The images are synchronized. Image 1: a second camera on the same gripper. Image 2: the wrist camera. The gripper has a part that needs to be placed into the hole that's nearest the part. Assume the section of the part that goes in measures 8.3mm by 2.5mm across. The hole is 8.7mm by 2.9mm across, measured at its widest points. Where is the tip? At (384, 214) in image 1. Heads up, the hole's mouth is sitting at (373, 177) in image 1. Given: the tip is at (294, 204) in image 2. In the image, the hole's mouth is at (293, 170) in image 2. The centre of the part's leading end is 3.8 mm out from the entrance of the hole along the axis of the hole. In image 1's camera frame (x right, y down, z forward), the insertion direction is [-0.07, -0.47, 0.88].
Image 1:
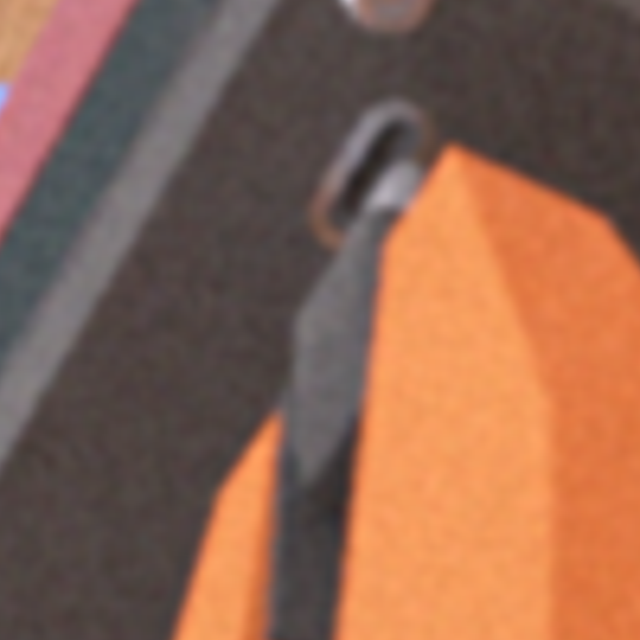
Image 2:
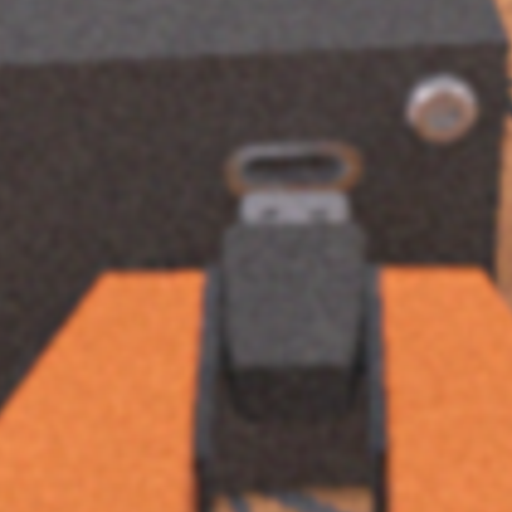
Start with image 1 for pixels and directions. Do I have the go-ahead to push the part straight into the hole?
No. Tilt the part's tail end 3.5° right and 4.8° closer to the camera, pivoting on its tip. Shift the part 0.1 cm closer to the camera. Then guide it straight in.

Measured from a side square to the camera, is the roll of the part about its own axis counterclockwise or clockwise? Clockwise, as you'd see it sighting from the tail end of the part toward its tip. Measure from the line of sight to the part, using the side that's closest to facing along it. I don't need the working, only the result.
clockwise

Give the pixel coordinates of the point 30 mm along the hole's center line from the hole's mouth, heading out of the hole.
(395, 442)

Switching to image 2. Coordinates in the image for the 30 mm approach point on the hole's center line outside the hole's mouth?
(335, 403)

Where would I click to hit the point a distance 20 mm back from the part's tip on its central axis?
(292, 357)

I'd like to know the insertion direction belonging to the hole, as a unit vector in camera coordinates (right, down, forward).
[-0.12, -0.54, 0.83]

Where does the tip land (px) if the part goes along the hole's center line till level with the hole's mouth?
(290, 178)

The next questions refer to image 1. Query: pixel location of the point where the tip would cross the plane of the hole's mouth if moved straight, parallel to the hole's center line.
(381, 185)
